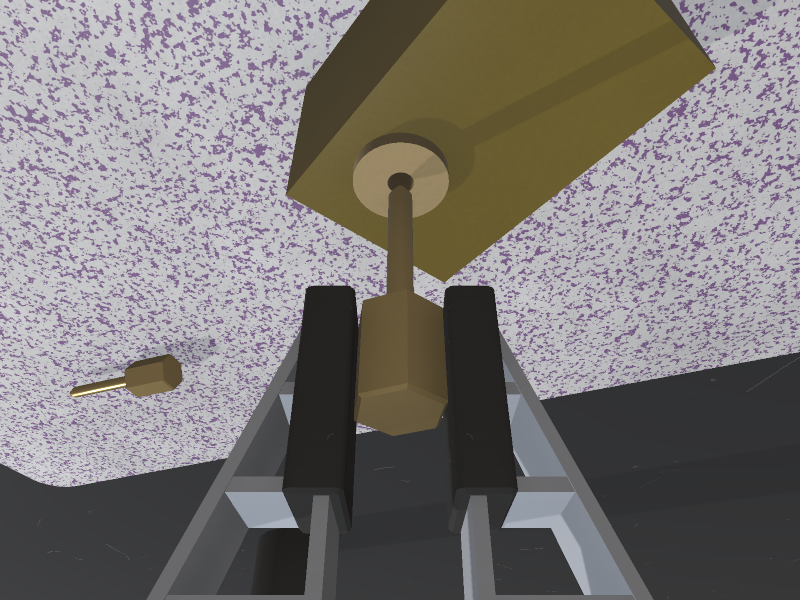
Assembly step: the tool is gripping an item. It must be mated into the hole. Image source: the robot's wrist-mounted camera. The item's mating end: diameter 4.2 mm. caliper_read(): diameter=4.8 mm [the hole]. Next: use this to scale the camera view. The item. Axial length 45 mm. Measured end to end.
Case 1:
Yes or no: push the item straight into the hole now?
Yes. It's lined up and straight, so slide it straight in.
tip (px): (400, 188)
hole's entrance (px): (400, 183)
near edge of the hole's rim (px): (400, 172)
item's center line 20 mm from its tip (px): (400, 270)
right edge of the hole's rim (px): (414, 183)
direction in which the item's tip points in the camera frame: [0.00, -0.76, 0.65]
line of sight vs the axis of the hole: 39°
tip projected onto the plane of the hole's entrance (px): (400, 183)
